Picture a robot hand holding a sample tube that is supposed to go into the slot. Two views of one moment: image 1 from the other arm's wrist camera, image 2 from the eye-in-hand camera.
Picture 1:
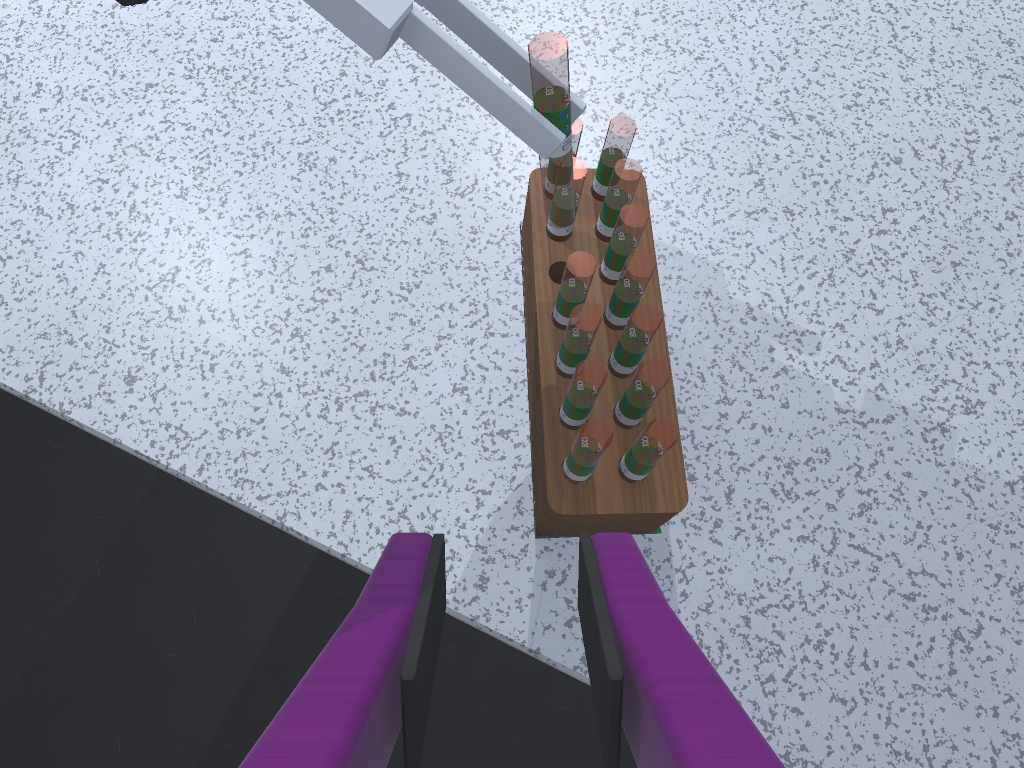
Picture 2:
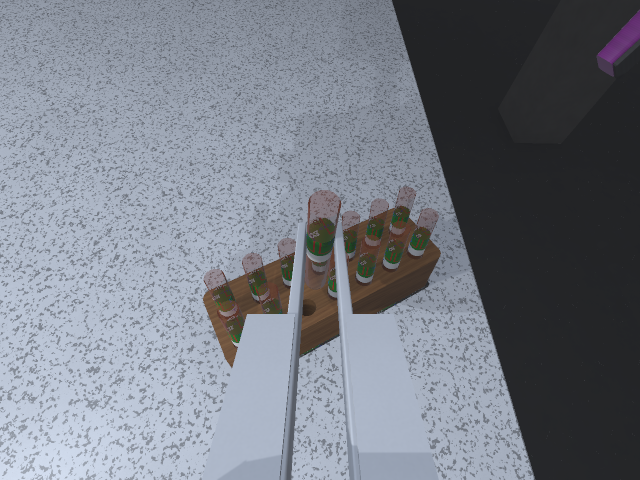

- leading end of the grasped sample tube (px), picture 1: (560, 217)
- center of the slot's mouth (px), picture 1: (562, 273)
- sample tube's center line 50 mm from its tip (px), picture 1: (553, 121)
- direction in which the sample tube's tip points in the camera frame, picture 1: [0.11, 0.42, 0.90]
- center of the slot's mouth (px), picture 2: (306, 307)
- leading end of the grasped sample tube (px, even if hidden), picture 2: (315, 280)
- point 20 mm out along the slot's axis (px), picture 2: (306, 293)
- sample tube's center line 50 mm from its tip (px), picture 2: (320, 240)
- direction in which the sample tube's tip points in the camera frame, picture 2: [-0.05, 0.46, 0.89]
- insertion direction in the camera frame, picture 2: [0.00, 0.61, 0.80]
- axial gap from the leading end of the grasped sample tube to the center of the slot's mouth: 45.2 mm
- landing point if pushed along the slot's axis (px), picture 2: (315, 314)
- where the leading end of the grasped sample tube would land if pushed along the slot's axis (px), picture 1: (546, 278)
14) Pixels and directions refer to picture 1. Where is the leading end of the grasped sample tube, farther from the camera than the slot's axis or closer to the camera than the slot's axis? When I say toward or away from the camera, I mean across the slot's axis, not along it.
closer
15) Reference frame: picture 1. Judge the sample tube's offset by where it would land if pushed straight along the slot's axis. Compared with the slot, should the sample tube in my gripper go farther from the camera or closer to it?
It should go farther from the camera.
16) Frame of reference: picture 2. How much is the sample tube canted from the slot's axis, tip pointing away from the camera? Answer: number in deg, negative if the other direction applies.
10
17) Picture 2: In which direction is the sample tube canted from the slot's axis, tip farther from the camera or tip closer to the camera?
farther
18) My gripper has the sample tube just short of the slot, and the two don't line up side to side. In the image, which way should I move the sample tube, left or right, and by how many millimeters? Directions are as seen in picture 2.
Left, 5.9 mm
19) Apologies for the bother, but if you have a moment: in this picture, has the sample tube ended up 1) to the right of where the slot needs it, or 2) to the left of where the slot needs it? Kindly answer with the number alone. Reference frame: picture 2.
1
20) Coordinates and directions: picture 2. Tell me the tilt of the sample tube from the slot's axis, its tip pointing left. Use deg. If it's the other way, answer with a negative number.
2
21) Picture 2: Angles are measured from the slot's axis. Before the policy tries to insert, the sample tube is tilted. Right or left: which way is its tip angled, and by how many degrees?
Left, 2 degrees
